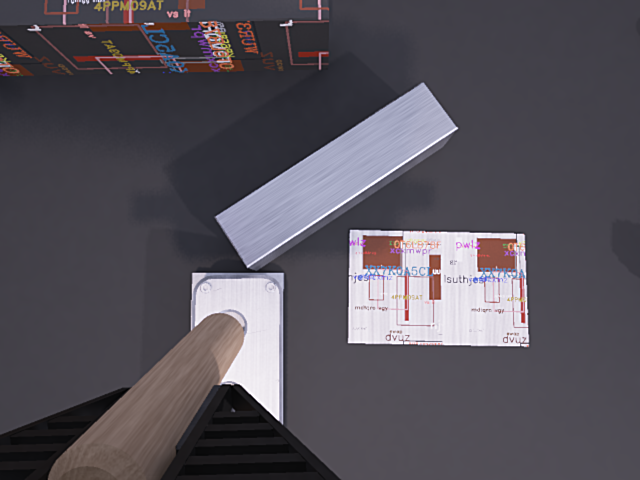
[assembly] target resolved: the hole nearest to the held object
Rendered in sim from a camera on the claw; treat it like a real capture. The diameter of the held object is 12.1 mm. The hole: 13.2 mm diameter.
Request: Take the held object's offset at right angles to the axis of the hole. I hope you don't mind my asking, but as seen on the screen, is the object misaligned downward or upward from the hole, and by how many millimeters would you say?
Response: Upward, 4 mm

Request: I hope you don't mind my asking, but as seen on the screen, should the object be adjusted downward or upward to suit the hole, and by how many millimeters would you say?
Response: Downward, 4 mm

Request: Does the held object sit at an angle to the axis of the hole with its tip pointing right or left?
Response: Right

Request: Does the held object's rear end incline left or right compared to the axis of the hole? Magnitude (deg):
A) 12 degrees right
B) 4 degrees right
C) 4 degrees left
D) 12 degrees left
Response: D

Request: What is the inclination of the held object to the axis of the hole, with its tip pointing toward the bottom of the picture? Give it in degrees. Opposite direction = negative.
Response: -14

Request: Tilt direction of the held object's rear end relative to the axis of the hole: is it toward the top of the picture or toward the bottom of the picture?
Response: Down

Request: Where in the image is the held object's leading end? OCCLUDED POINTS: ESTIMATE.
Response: [222, 334]

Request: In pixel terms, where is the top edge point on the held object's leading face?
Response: [221, 317]

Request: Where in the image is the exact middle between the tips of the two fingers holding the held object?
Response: [181, 397]

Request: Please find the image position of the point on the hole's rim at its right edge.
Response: [244, 327]

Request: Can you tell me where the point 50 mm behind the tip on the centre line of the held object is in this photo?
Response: [125, 455]

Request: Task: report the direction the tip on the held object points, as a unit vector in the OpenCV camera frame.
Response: [0.00, -0.11, 0.99]

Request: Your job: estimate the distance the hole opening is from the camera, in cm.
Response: 18.8 cm

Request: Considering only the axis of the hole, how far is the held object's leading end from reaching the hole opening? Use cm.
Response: Can't tell exactly when looking along the axis: about 6.6 to 8.5 cm. A look from the side would help.

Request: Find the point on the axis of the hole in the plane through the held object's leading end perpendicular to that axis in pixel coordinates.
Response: [222, 349]

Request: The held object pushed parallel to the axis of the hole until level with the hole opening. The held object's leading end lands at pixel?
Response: [228, 318]
